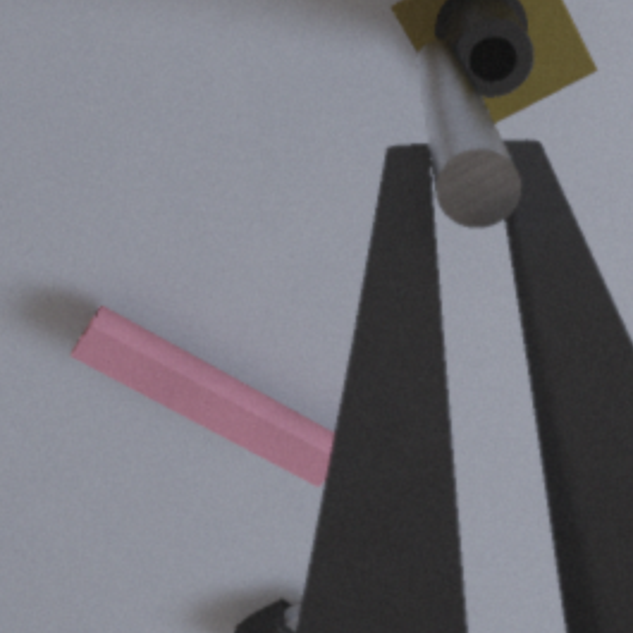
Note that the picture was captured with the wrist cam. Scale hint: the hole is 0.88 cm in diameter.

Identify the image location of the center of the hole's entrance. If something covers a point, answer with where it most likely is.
[492, 59]
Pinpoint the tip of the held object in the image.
[439, 62]
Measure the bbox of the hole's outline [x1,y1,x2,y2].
[469, 36, 516, 81]
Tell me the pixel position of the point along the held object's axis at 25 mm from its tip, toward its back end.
[449, 94]
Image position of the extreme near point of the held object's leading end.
[433, 40]
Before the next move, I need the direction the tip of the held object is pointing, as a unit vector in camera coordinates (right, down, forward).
[0.04, -0.30, 0.95]
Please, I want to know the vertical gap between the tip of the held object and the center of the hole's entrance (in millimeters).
1.7
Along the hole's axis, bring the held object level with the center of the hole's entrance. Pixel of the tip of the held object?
[439, 60]
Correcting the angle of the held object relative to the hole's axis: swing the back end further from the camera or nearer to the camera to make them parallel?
further
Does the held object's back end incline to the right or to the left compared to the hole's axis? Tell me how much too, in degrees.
2 degrees right
